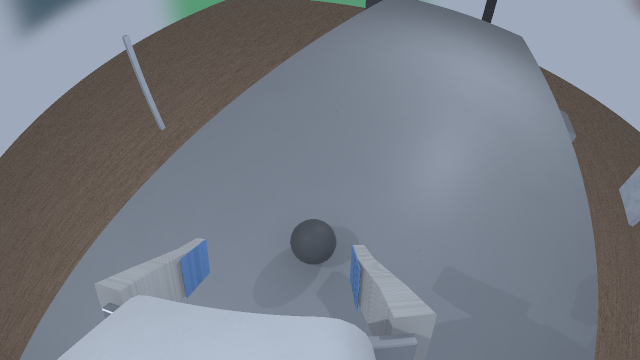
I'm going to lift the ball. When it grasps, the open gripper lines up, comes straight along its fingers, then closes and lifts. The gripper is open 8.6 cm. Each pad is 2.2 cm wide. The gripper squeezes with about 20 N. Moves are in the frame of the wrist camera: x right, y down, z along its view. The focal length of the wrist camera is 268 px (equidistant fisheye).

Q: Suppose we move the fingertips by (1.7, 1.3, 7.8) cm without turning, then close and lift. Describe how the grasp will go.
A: It slips out as the fingers close.

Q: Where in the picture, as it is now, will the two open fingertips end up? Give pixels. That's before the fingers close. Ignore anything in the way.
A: (261, 247) and (359, 249)

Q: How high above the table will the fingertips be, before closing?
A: 3.5 cm
